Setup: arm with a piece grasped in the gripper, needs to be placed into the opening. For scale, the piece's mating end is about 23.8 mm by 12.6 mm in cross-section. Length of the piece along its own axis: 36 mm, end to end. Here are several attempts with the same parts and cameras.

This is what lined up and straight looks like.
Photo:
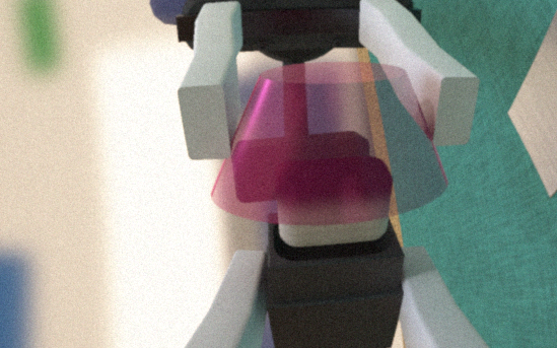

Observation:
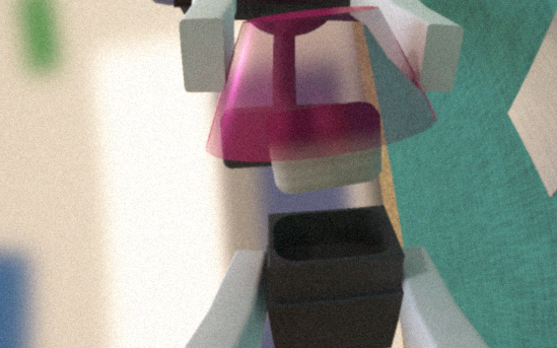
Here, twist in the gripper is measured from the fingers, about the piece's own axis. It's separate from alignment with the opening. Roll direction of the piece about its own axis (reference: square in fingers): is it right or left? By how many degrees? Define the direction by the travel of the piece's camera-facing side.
left, 0.3°
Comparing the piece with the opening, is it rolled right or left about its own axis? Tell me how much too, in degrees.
right, 1.1°
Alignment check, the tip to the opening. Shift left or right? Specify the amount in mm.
right, 1 mm
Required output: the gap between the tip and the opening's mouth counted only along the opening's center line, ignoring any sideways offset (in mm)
12 mm

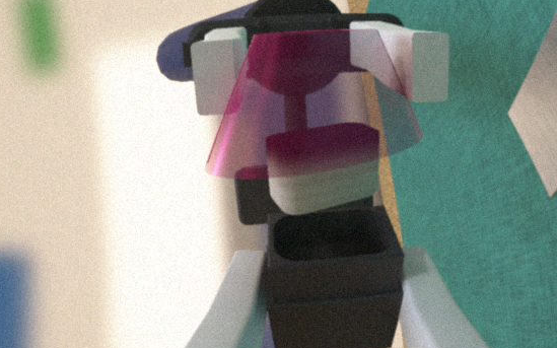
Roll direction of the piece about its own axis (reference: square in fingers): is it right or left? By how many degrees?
right, 19.3°
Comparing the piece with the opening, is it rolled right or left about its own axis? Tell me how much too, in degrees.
right, 19.3°
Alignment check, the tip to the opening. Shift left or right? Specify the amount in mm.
right, 2 mm
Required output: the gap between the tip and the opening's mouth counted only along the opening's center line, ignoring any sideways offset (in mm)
8 mm

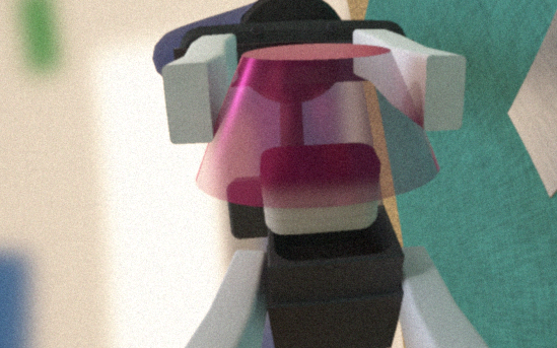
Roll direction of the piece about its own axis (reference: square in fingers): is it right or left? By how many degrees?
left, 0.6°
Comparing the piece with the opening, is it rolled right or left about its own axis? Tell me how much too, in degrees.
left, 0.6°
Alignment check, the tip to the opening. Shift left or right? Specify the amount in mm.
right, 3 mm
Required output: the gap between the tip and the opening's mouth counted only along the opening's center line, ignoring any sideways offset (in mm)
6 mm

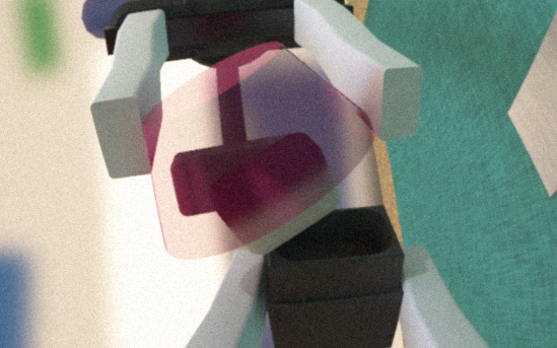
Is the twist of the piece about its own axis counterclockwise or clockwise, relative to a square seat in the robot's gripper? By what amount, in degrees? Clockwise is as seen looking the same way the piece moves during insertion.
counterclockwise, 11.9°
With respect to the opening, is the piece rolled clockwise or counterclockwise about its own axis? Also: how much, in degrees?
counterclockwise, 20.9°
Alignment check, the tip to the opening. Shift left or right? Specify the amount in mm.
right, 10 mm
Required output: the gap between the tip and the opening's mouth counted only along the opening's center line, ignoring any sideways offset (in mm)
6 mm

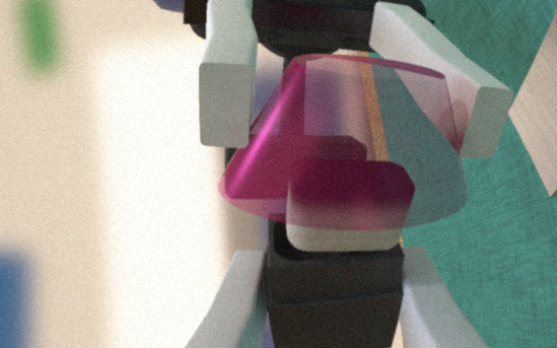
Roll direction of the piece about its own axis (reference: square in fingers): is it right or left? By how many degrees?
0.0°
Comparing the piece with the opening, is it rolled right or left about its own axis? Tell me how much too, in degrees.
0.0°
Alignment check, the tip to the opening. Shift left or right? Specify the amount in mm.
left, 2 mm
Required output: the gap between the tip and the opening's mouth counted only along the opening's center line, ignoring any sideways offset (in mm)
5 mm

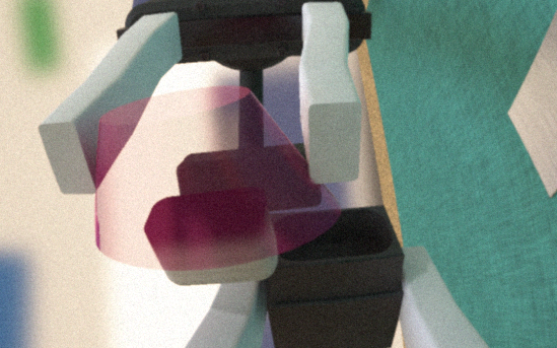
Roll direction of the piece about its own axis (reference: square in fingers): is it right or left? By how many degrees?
left, 1.1°
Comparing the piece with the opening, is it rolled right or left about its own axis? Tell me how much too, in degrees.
left, 1.1°
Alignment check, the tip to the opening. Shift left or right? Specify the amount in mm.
right, 25 mm
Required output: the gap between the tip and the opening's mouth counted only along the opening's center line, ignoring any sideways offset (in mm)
1 mm

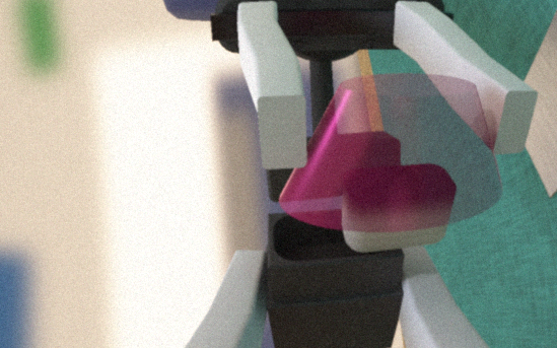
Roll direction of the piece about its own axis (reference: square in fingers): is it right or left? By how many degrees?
0.0°
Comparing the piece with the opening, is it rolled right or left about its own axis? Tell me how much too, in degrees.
left, 0.8°
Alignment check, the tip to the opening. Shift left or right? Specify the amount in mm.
left, 14 mm
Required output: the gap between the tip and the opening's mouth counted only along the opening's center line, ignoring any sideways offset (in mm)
0 mm
